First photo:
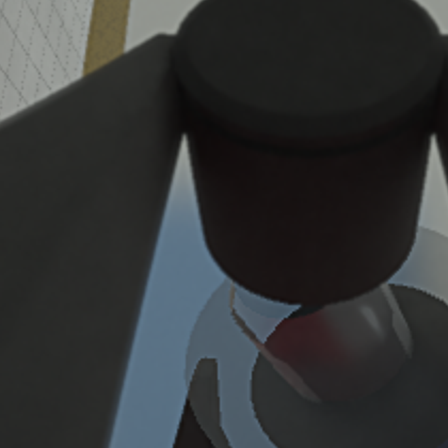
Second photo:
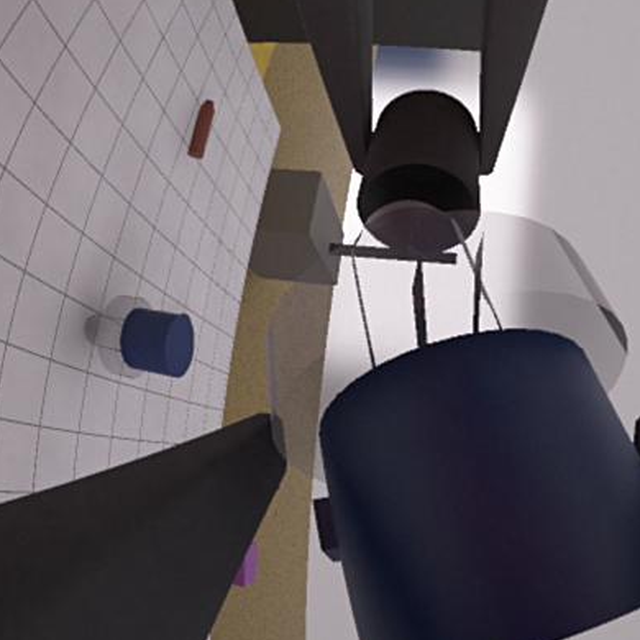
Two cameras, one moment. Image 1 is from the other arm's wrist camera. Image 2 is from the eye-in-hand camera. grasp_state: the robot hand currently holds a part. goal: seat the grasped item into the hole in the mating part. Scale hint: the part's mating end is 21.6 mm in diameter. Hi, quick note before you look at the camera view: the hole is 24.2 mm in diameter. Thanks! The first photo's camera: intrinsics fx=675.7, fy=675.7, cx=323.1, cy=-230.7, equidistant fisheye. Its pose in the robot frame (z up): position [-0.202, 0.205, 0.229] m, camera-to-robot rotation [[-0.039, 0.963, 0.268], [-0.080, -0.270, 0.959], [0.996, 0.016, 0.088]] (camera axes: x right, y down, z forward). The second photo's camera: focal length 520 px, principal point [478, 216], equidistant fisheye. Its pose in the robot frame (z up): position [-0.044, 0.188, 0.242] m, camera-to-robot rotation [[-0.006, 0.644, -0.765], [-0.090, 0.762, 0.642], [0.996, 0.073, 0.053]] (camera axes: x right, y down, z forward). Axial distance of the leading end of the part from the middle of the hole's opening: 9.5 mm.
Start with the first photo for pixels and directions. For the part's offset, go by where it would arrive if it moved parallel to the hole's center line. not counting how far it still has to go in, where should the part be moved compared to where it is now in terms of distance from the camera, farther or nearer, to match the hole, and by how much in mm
farther, 1.7 mm

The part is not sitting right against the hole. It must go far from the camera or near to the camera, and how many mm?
Far from the camera, by 1.7 mm.

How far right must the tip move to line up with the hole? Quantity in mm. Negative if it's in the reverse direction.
2.4

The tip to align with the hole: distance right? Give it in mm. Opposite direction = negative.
2.4

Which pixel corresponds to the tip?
[292, 268]

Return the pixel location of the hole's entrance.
[309, 219]

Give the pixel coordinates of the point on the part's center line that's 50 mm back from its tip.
[373, 389]

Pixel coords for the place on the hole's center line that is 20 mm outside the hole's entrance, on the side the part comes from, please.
[309, 293]

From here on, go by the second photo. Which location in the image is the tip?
[402, 234]

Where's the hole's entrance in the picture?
[418, 210]

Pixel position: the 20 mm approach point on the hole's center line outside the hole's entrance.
[411, 279]

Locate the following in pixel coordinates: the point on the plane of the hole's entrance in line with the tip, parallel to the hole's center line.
[406, 204]

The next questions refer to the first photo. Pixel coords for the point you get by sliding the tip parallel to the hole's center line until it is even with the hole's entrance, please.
[290, 230]

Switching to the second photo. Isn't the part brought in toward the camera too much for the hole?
Yes

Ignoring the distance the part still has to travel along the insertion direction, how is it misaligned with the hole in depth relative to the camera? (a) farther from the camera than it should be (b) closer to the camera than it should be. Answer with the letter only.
b
